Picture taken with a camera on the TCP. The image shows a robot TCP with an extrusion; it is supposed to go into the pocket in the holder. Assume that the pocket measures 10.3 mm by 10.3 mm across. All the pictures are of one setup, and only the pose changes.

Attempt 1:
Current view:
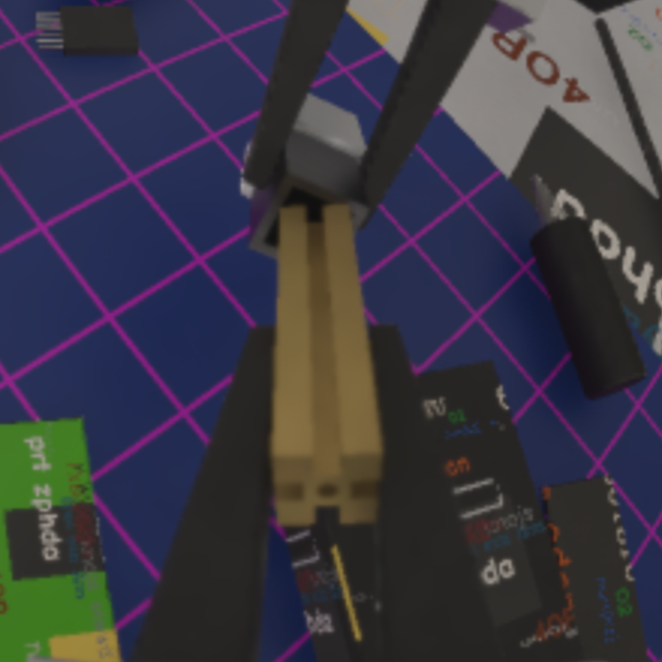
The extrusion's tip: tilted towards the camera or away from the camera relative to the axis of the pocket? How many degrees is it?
towards, 2°

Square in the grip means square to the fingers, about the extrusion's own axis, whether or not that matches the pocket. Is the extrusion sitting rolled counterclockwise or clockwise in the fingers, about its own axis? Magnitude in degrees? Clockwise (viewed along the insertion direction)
0°

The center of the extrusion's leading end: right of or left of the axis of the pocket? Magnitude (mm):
right, 1 mm

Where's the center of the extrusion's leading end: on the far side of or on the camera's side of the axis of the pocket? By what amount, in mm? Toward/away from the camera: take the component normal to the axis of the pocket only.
far side, 1 mm
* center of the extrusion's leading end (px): (315, 235)
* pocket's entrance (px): (308, 228)
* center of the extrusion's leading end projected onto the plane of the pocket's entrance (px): (315, 234)
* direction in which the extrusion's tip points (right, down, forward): [0.06, -0.50, 0.87]
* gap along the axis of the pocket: 0 mm

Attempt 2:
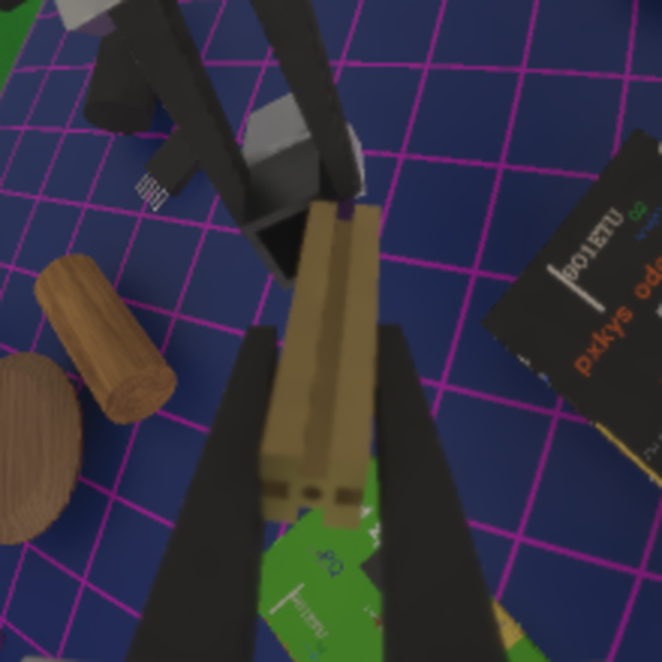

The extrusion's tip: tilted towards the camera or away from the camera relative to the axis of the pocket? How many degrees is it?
away, 3°

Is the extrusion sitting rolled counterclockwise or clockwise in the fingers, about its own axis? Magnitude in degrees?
clockwise, 4°

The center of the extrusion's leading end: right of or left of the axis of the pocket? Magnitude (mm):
right, 7 mm

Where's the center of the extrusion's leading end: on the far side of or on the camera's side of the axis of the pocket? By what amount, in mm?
camera's side, 4 mm
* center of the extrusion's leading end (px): (344, 233)
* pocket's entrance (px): (300, 244)
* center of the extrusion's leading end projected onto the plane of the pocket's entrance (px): (343, 223)
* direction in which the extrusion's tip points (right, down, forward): [0.17, -0.51, 0.84]
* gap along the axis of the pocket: 3 mm

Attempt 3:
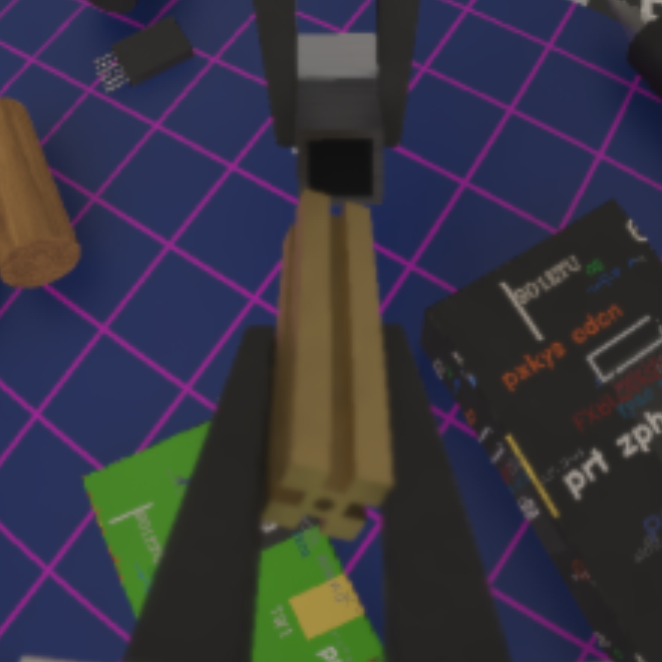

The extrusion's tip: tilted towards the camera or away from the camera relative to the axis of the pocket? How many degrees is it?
0°

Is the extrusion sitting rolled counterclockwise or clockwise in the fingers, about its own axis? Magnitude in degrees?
clockwise, 21°

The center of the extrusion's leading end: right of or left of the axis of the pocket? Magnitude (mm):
left, 2 mm

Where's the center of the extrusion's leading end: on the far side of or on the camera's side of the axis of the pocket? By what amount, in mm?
far side, 4 mm
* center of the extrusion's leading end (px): (325, 226)
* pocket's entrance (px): (340, 168)
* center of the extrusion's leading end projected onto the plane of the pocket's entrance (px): (325, 191)
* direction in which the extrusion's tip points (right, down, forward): [0.09, -0.56, 0.82]
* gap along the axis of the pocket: 10 mm

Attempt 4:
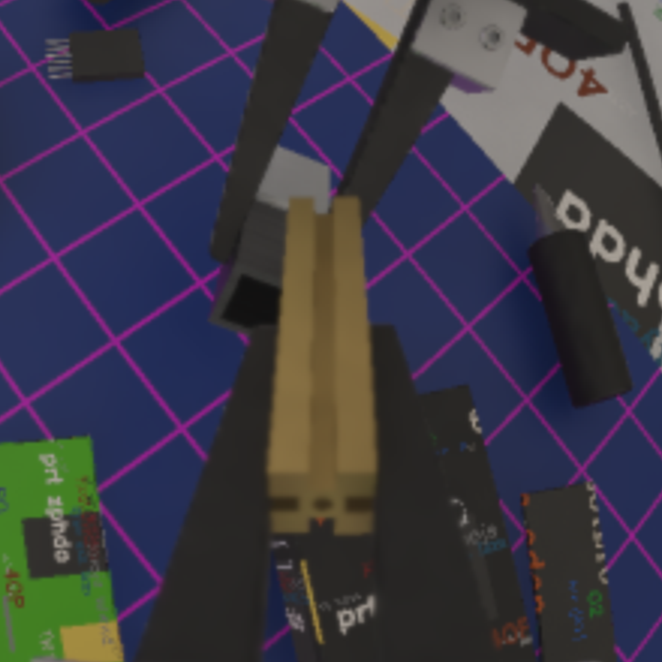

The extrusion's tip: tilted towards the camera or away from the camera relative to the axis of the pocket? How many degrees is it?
0°

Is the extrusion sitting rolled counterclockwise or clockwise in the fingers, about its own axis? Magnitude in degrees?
clockwise, 1°

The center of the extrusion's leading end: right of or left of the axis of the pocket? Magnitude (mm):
right, 9 mm

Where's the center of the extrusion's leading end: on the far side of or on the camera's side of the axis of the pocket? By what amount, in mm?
camera's side, 19 mm
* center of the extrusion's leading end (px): (324, 226)
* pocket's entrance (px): (259, 307)
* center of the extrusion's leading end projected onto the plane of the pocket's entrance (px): (324, 214)
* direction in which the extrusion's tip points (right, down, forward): [0.09, -0.56, 0.82]
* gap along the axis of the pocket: 3 mm

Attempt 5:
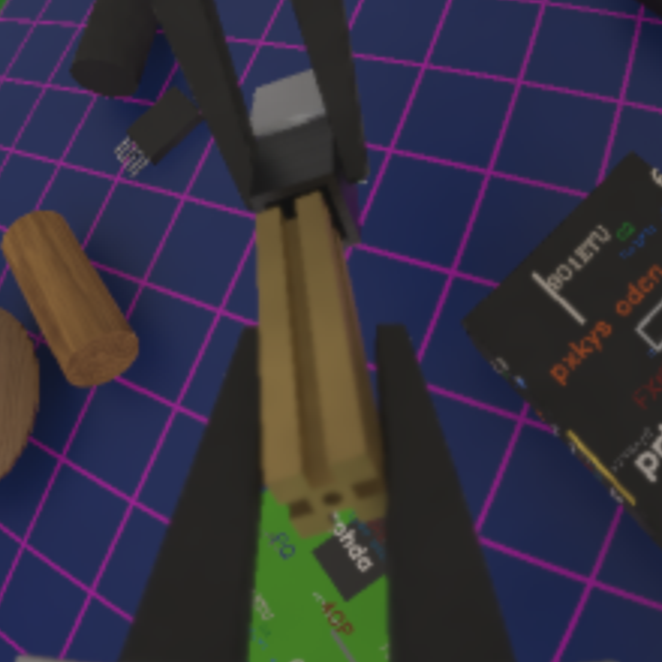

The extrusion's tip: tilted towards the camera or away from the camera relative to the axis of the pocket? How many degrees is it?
away, 2°

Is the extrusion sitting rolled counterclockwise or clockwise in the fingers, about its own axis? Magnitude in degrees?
counterclockwise, 19°

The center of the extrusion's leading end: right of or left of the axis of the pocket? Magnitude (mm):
left, 1 mm

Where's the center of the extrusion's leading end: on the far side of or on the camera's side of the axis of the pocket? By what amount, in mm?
camera's side, 1 mm
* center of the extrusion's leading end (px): (299, 230)
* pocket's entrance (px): (306, 221)
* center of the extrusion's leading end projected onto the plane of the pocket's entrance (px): (300, 213)
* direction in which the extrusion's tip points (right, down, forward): [0.00, -0.54, 0.84]
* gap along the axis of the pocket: 5 mm

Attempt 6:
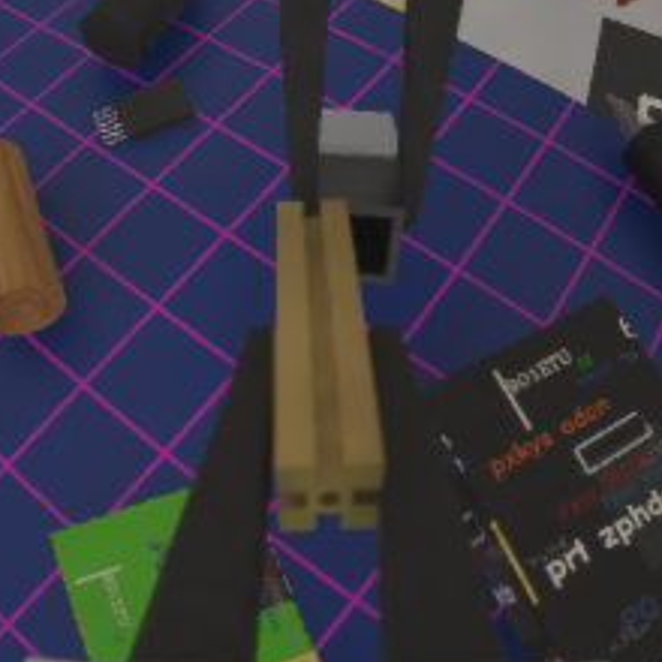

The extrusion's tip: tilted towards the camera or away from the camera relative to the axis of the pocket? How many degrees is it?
towards, 4°

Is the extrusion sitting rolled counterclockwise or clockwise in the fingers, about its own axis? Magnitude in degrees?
0°

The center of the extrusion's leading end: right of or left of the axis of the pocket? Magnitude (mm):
left, 7 mm

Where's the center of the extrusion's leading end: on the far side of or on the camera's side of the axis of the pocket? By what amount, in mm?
camera's side, 5 mm
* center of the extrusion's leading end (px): (311, 230)
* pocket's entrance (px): (357, 244)
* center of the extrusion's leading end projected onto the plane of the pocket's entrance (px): (311, 217)
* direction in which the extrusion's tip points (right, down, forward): [0.04, -0.53, 0.84]
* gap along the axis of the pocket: 4 mm

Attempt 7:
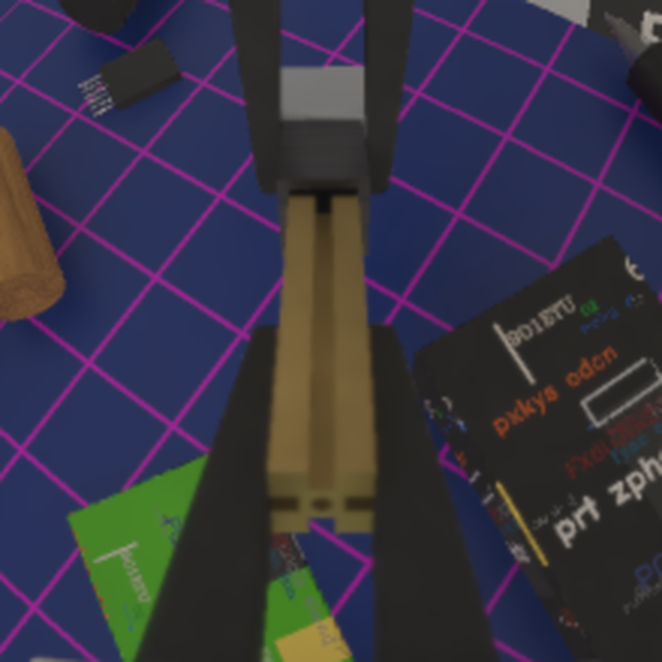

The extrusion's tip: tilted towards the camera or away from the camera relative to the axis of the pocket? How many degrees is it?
0°

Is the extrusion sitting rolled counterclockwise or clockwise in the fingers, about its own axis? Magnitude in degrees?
0°

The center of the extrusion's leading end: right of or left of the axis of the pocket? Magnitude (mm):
0 mm

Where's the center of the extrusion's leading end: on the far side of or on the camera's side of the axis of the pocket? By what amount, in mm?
0 mm
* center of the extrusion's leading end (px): (324, 226)
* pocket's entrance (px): (324, 218)
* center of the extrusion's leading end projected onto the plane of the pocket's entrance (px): (324, 218)
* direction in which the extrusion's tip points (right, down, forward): [0.09, -0.56, 0.82]
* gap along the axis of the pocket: 2 mm

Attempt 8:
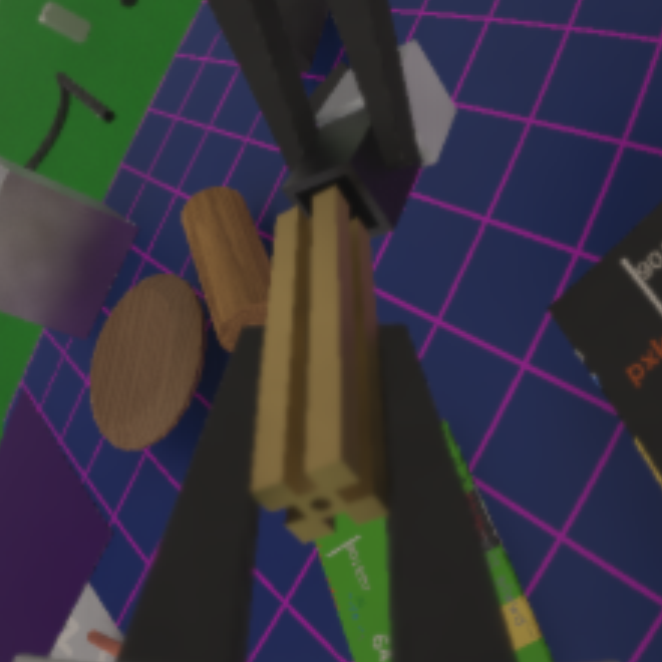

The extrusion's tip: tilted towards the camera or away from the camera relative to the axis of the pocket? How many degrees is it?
away, 13°

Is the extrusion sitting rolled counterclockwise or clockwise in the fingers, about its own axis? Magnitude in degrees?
counterclockwise, 30°

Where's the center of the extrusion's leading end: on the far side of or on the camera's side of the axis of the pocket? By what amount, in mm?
camera's side, 3 mm
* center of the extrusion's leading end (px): (323, 226)
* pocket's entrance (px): (336, 209)
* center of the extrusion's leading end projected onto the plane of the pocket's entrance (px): (339, 196)
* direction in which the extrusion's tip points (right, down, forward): [0.09, -0.56, 0.82]
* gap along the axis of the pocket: 8 mm
